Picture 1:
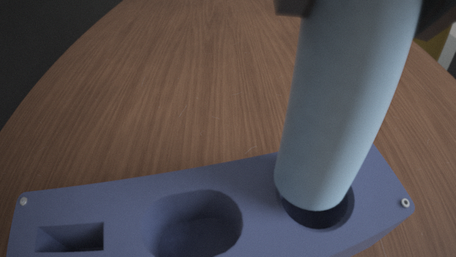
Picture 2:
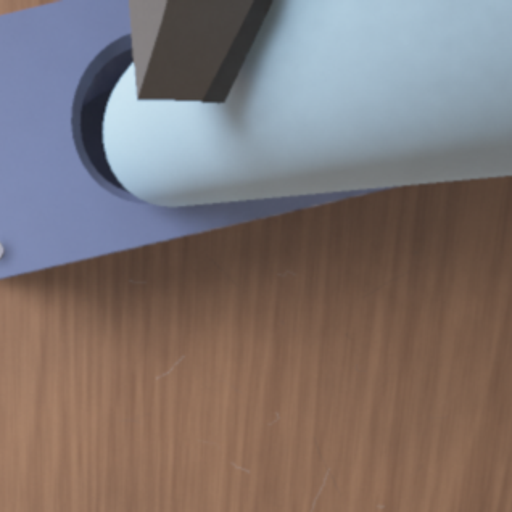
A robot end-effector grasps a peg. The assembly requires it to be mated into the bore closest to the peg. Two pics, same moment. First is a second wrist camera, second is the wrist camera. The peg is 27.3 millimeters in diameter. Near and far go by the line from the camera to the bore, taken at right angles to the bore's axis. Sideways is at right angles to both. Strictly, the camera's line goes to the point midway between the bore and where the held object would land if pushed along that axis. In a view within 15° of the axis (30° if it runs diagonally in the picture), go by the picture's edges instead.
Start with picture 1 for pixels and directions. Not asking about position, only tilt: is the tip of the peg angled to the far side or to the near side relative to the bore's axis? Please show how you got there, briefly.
If it were straight, the peg would be seen about 38° from end-on
It's seen about 43° from end-on
Its tail end leans 43 - 38 = 5° to the far side, so its tip points to the near side
Final answer: near side

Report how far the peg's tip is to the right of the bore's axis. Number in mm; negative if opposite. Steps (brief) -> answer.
Tip at (310, 178), bore at (316, 193)
Gap along the axis ≈ 5.4 mm
Pushed straight in, it lands at (306, 186)
Its miss has a component of 11.9 px left
Scale that way ≈ 2.61 px/mm
Offset = 11.9 / 2.61 = 4.6 mm
Final answer: -4.6
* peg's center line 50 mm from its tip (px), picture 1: (353, 40)
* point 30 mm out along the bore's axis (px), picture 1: (346, 137)
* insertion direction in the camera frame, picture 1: [-0.01, 0.71, 0.71]
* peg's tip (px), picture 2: (177, 129)
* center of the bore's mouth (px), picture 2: (152, 118)
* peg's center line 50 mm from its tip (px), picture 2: (326, 46)
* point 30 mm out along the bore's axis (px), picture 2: (208, 56)
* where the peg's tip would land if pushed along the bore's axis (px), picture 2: (168, 136)
